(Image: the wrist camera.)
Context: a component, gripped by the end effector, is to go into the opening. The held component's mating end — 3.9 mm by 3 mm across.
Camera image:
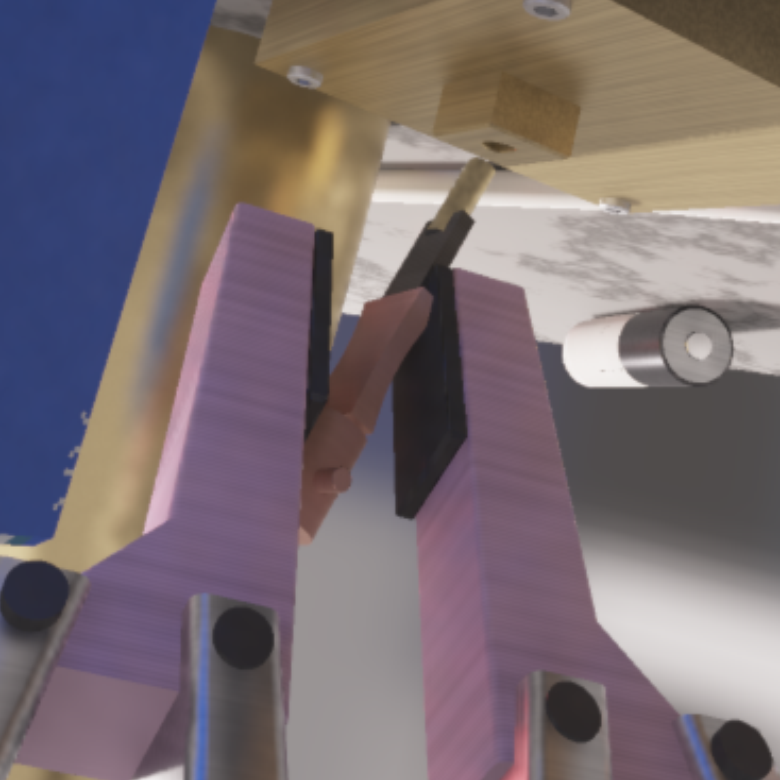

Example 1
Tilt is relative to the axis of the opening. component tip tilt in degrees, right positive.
13

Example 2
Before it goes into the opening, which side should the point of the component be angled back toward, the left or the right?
It should be angled back toward the left.

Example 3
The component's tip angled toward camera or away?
away

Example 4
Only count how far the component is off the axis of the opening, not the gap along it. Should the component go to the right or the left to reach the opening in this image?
The right

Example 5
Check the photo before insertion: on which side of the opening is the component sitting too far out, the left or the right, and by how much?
The left, 2 mm

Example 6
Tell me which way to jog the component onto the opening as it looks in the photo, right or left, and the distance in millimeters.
Right, 2 millimeters
